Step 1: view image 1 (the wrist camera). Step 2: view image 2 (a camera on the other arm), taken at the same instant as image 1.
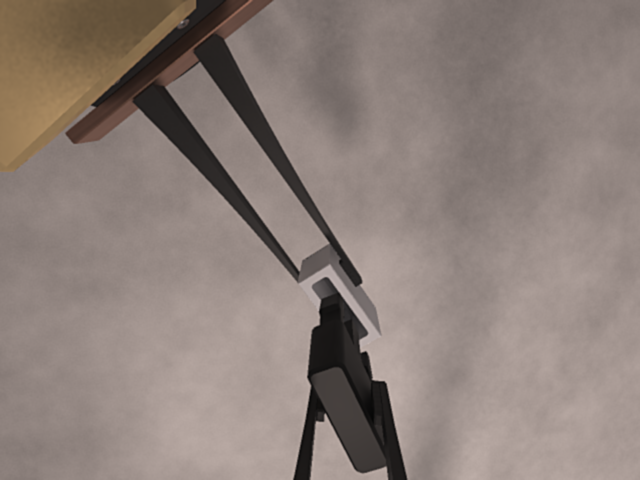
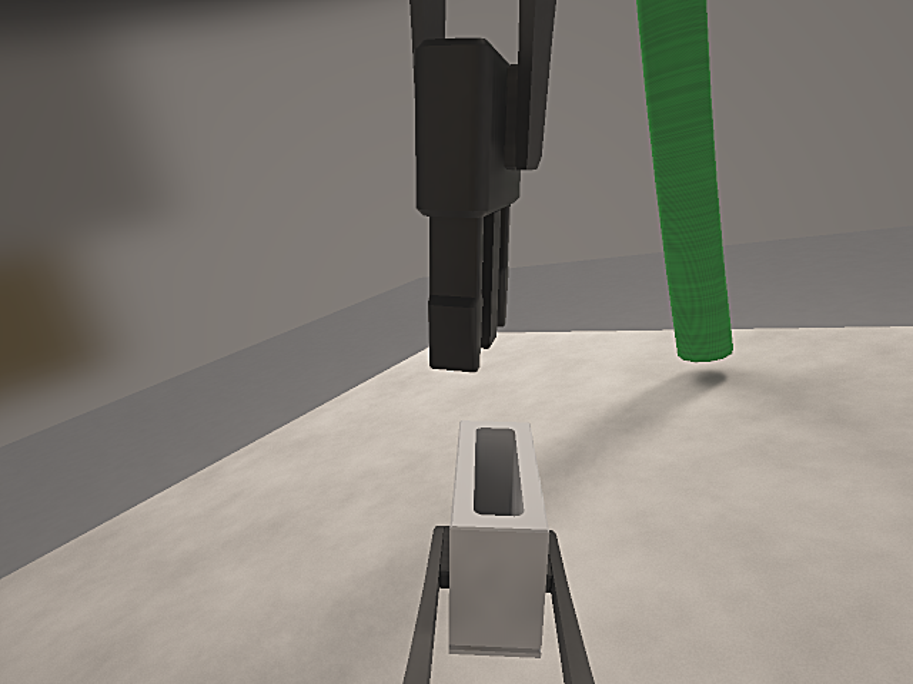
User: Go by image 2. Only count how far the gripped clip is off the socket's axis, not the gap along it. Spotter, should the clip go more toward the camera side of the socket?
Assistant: No
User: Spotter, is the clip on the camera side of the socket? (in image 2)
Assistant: Yes
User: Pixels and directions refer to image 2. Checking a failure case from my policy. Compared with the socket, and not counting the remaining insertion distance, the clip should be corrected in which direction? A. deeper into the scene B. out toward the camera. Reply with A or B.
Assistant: A
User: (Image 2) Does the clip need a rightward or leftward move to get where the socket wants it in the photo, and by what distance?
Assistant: Rightward, 5.4 mm
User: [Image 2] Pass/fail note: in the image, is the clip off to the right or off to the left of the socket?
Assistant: Off to the left
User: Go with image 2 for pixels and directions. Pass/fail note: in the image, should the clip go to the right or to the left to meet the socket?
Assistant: To the right
